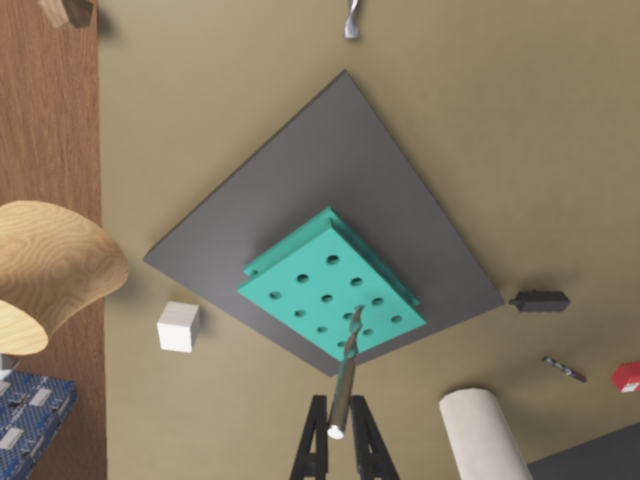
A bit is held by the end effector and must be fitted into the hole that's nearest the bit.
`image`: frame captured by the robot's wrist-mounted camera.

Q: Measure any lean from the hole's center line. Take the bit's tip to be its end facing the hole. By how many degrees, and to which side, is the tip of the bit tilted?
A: 12° to the right
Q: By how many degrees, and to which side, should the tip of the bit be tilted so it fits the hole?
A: 12° to the left
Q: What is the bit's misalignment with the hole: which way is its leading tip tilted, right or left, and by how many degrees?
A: Right, 12 degrees
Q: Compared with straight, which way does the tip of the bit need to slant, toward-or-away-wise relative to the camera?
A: Toward the camera
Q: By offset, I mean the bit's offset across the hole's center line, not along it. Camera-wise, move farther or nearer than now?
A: Nearer
